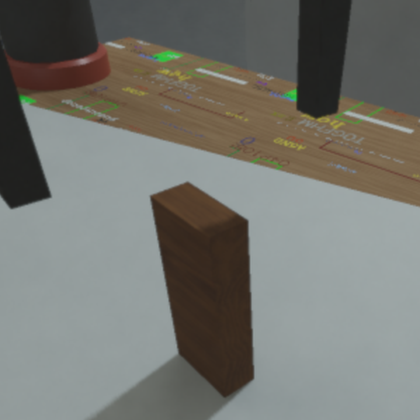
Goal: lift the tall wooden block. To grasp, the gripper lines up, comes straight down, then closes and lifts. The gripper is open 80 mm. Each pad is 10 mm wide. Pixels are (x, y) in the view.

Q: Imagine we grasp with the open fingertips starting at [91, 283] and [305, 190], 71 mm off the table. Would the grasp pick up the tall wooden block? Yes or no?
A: Yes
